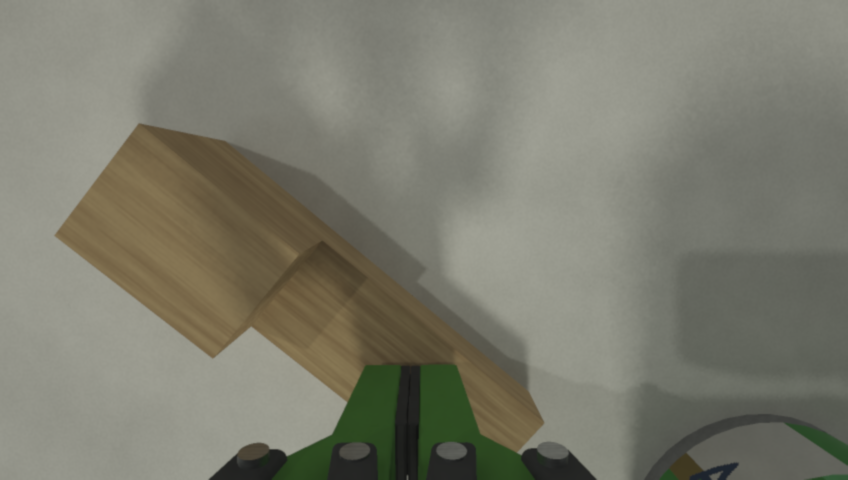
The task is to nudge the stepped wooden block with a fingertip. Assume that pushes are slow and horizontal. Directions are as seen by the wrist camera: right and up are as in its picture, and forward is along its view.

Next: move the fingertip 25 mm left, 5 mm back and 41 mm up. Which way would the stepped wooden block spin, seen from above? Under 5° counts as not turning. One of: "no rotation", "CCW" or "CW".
CCW

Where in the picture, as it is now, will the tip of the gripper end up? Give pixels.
[300, 218]

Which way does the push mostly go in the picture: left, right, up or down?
up
